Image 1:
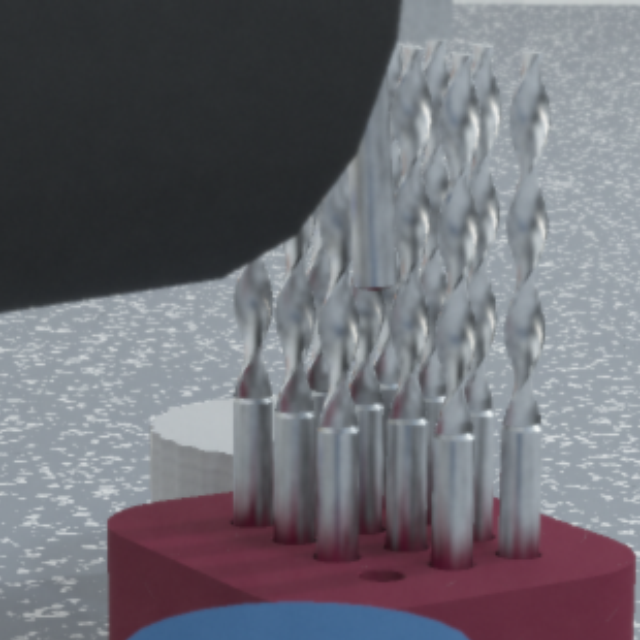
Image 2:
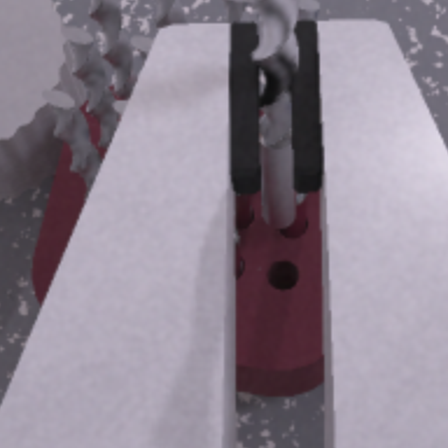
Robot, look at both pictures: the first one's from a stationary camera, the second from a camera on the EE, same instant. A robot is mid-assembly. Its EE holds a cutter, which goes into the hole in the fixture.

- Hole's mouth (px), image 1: (382, 575)
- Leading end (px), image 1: (375, 286)
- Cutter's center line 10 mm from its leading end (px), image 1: (370, 181)
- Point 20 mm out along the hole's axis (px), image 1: (384, 371)
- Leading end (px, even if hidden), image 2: (279, 213)
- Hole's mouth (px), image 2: (283, 274)
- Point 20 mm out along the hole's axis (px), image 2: (282, 228)
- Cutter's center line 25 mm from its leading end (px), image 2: (277, 144)
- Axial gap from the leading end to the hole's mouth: 28.2 mm
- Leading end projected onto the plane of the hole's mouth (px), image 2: (281, 281)
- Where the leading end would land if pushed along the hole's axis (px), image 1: (372, 576)
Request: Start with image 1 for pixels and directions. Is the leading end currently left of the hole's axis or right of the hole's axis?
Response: Left
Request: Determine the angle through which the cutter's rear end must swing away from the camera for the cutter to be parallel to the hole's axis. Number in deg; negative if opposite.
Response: 3
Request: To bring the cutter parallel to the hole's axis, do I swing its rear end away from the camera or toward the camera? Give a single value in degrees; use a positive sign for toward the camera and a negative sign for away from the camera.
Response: -3
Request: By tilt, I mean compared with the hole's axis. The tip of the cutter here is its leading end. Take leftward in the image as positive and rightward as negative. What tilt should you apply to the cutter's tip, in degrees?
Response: 3°
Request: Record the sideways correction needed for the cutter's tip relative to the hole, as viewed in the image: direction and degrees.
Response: Left, 3°
